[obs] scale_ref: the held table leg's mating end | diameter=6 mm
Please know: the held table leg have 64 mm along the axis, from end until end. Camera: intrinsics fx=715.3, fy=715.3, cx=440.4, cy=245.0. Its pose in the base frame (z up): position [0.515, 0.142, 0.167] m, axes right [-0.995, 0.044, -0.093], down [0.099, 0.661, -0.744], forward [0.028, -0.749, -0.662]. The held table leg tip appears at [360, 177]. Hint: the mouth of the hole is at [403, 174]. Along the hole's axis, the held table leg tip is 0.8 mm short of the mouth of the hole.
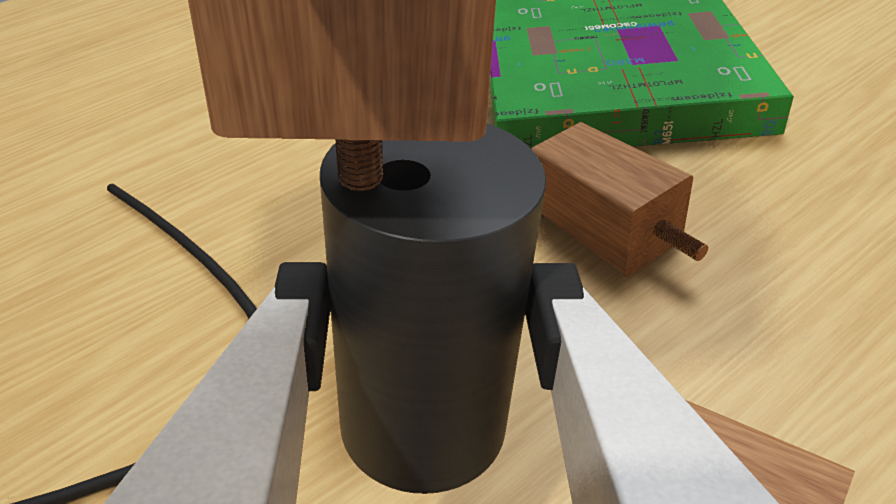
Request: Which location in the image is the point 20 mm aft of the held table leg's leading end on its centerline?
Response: [354, 39]

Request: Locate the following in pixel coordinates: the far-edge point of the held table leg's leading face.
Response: [360, 163]

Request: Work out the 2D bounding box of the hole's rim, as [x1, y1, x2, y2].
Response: [376, 159, 430, 190]

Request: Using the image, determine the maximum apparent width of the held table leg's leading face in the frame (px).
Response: 44 px

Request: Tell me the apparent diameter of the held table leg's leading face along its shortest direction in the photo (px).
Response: 28 px

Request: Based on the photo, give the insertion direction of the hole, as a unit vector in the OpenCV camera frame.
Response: [-0.04, 0.77, 0.64]

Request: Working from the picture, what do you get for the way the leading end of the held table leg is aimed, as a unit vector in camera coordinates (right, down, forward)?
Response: [-0.05, 0.70, 0.71]

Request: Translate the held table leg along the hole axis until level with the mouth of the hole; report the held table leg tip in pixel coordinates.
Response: [360, 182]

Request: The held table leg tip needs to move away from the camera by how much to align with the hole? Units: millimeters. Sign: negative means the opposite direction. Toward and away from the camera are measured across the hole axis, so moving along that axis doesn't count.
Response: 1.7

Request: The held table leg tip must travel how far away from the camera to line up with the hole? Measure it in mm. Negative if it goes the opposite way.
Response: 1.7

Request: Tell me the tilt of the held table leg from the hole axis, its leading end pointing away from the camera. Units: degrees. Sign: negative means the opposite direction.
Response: 6

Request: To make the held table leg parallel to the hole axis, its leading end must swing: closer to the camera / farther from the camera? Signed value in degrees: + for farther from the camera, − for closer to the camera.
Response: -6

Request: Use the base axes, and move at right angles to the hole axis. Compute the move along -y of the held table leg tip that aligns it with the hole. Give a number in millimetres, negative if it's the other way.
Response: 1.8

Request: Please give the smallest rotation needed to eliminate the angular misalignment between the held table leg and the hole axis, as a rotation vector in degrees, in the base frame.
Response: [6, 0, 1]

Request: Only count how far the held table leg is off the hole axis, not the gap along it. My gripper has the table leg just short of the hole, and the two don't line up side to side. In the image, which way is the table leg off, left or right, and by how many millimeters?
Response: Left, 5.7 mm

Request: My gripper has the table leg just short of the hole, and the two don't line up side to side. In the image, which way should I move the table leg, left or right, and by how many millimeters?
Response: Right, 5.7 mm

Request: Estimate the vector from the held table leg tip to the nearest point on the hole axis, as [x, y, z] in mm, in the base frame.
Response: [-5.6, -1.8, -0.8]

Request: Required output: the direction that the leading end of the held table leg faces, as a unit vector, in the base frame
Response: [0.14, -0.07, -0.99]
